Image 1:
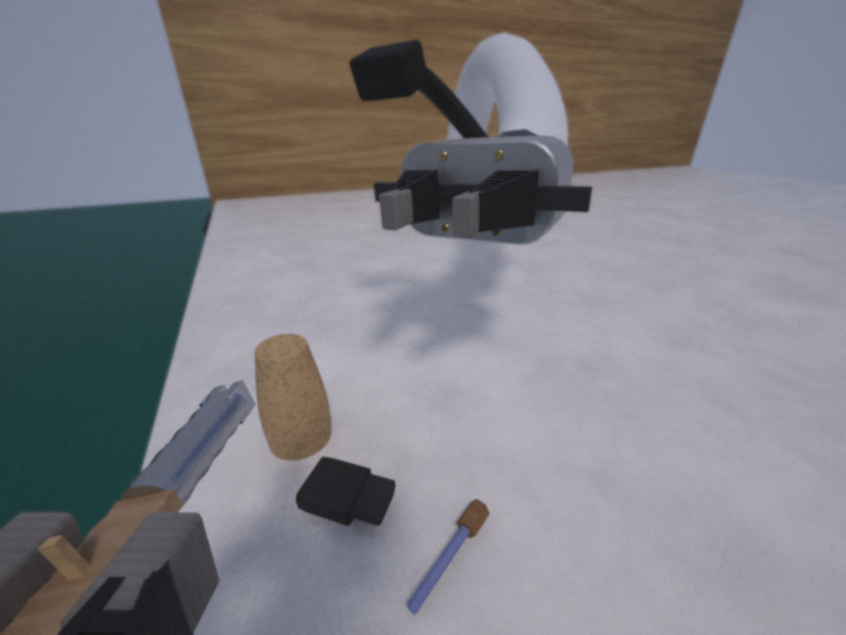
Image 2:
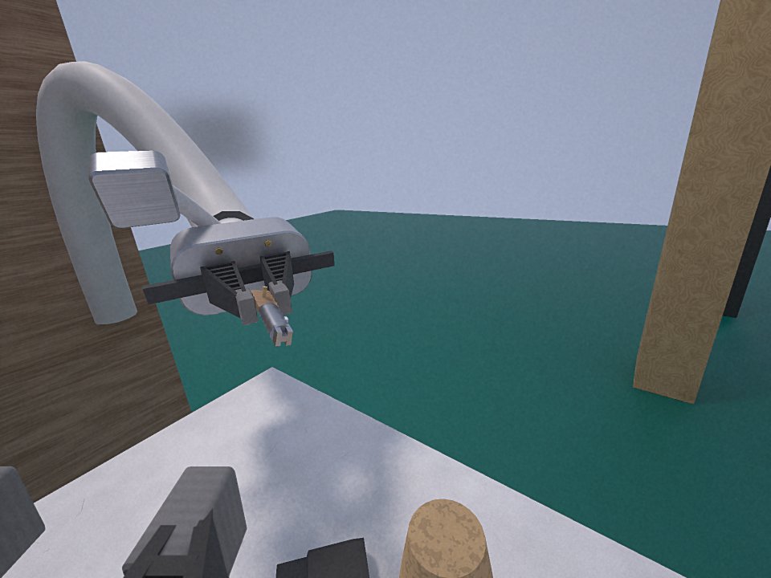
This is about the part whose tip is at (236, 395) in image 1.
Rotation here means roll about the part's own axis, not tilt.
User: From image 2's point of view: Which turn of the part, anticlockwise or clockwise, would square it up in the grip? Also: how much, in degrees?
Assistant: anticlockwise, 15 degrees

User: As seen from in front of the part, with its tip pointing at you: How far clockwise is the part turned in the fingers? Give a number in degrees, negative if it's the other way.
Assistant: 15

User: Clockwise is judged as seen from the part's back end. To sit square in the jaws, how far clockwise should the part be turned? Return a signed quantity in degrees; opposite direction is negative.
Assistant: 15
